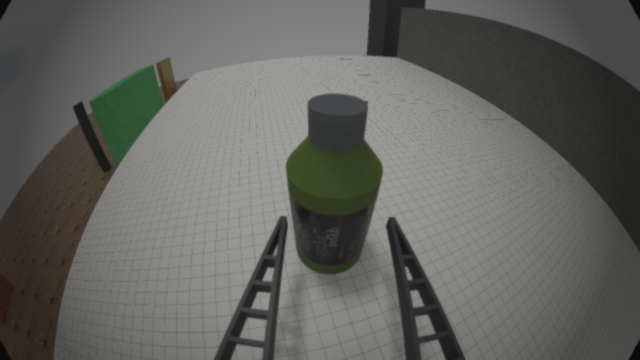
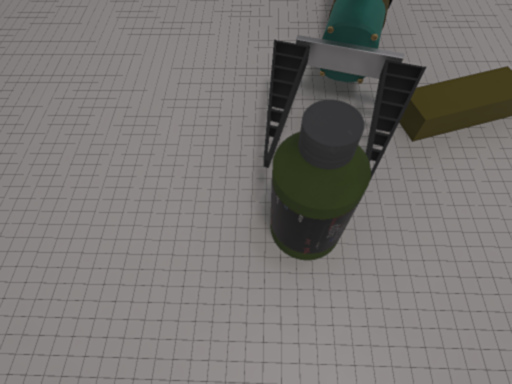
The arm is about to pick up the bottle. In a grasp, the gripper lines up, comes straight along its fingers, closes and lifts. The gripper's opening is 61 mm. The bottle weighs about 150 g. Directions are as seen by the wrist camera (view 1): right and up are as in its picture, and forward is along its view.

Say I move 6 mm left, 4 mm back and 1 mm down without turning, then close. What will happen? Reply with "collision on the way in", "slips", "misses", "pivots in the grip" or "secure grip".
slips

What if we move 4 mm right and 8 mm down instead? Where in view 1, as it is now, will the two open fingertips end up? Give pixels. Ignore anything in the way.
(293, 233) and (392, 233)

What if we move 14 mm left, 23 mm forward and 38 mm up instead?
(272, 161) and (358, 162)

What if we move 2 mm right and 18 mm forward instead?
(293, 216) and (381, 216)

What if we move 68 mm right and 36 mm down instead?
(394, 272) and (468, 263)
